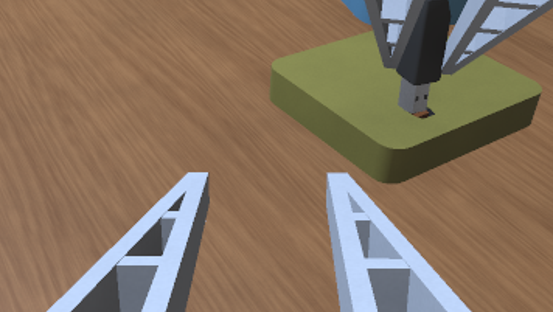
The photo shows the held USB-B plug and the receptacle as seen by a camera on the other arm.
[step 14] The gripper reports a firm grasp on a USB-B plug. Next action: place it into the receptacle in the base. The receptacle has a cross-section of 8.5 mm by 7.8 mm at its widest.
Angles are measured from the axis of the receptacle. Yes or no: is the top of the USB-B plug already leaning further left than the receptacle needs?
yes
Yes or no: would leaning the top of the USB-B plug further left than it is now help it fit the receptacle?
no
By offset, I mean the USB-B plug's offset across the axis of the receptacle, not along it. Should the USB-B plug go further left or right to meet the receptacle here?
right
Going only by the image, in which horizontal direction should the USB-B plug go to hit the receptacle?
Rightward
